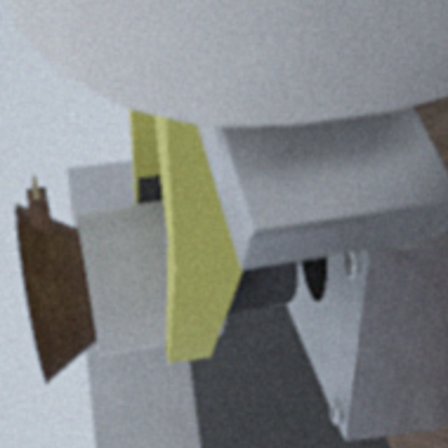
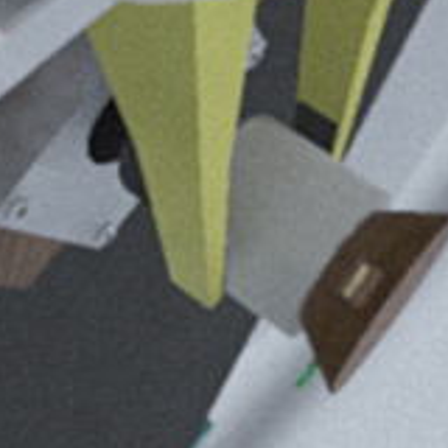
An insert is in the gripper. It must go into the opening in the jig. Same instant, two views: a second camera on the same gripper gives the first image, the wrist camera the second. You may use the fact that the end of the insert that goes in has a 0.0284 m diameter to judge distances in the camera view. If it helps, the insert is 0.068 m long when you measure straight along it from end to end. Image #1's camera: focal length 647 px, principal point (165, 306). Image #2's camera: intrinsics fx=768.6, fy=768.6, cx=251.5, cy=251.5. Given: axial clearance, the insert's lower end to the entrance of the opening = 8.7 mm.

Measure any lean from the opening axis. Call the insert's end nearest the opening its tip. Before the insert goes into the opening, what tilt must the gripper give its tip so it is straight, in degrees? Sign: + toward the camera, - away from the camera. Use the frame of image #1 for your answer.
+5.4°

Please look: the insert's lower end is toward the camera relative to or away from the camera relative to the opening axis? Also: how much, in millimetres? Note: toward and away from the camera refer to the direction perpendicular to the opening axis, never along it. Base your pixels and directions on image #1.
0 mm

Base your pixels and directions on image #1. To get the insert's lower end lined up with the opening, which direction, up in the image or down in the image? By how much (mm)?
0 mm

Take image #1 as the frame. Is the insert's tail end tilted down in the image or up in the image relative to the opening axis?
Down
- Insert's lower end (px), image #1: (281, 254)
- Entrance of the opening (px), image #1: (311, 250)
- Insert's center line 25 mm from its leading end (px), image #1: (193, 268)
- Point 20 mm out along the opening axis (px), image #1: (240, 259)
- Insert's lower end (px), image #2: (156, 139)
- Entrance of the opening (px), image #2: (131, 118)
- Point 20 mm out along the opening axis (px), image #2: (190, 169)
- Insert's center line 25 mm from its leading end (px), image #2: (238, 196)
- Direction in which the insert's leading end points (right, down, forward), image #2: [-0.78, -0.56, 0.26]
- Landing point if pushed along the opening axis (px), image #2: (131, 118)
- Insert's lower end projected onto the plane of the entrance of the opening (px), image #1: (311, 250)
